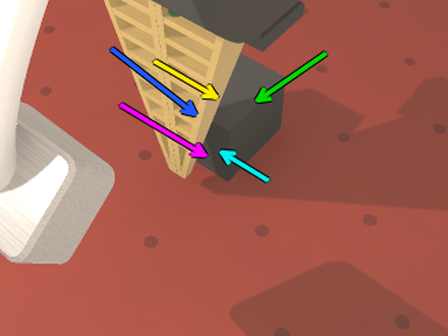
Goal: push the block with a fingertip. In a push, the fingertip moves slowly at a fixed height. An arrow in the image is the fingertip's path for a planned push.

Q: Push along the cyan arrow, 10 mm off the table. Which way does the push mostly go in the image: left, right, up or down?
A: left

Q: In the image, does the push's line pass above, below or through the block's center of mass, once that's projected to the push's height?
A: Below it

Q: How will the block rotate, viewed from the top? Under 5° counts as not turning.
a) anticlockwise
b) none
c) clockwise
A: c
